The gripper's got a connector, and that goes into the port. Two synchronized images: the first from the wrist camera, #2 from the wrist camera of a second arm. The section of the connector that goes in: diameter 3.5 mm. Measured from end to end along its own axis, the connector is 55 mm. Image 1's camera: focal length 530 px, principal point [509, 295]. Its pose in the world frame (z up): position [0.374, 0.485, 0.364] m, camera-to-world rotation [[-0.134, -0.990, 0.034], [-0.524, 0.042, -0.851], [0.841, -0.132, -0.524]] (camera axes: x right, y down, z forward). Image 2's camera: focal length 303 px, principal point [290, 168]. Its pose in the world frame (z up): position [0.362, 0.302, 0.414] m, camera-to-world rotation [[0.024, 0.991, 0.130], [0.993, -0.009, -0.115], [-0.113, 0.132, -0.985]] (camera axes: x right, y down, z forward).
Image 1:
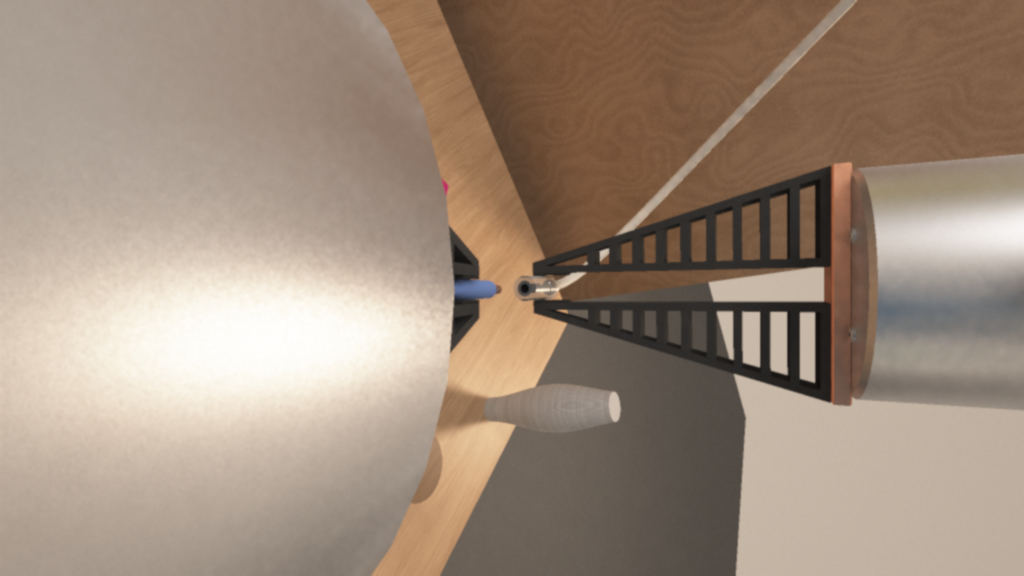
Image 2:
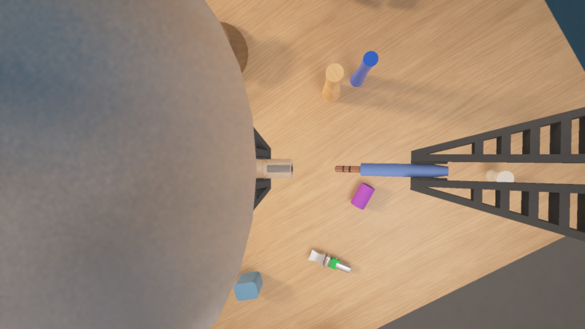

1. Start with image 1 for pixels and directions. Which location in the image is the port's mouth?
[524, 288]
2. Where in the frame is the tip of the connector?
[498, 289]
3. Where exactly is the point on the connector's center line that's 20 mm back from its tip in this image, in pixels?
[483, 289]
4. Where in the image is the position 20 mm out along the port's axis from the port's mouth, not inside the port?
[503, 289]
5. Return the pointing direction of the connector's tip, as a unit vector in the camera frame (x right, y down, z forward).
[0.25, -0.01, 0.97]
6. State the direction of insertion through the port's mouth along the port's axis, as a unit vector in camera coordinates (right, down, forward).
[0.46, -0.03, 0.89]
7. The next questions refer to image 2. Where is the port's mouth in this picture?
[291, 168]
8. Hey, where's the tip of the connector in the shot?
[335, 168]
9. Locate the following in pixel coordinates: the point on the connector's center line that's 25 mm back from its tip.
[383, 169]
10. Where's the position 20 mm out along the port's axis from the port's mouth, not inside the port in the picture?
[328, 168]
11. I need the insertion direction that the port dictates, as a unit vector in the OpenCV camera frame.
[-0.98, 0.00, 0.18]
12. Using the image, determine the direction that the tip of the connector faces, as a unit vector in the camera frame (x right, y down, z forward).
[-0.92, -0.02, 0.40]
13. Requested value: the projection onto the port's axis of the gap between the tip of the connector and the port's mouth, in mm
23.9
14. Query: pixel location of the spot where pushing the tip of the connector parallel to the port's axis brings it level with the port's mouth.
[292, 168]
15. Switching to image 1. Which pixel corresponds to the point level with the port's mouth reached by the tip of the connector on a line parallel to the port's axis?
[524, 288]
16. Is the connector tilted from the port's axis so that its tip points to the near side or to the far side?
Far side
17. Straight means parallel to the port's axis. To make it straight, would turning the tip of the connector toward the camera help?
Yes
